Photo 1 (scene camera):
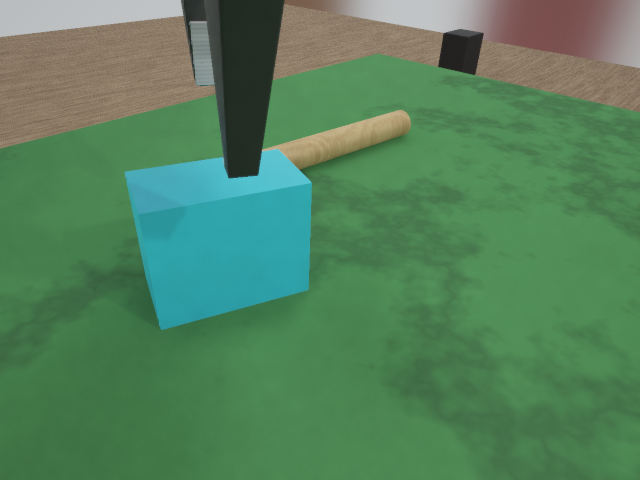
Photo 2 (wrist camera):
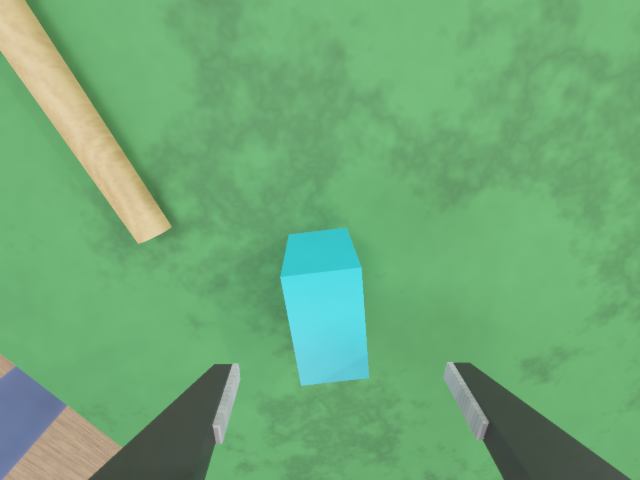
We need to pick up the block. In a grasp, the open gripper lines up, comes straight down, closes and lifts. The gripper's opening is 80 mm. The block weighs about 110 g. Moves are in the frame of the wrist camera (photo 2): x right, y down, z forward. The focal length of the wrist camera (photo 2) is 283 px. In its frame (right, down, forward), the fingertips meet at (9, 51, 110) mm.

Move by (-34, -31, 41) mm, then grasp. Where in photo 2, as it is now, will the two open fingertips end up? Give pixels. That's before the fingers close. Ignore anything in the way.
(196, 275) and (347, 276)

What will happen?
A finger hits the block on the way in.

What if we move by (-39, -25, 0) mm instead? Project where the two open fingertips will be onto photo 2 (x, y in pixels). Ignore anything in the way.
(138, 305) and (346, 306)

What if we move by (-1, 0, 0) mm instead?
(236, 370) and (441, 369)

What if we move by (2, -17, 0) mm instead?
(246, 325) and (450, 325)

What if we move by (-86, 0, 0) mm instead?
(16, 370) and (227, 369)
